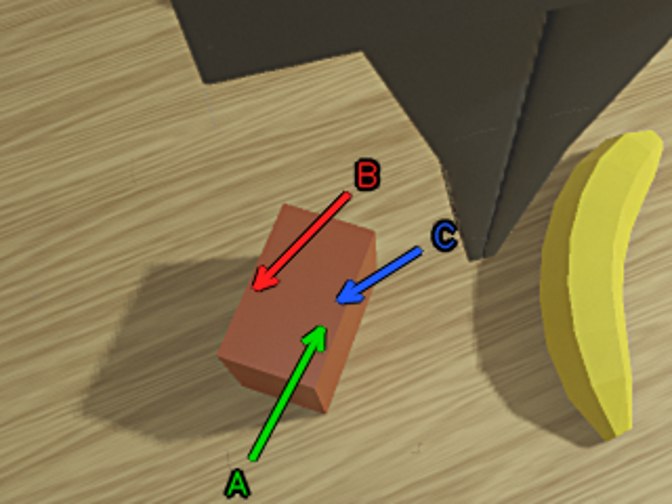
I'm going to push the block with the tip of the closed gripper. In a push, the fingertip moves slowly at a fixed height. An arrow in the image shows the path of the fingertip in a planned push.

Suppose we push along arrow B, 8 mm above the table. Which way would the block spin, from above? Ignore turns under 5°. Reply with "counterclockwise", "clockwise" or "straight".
counterclockwise
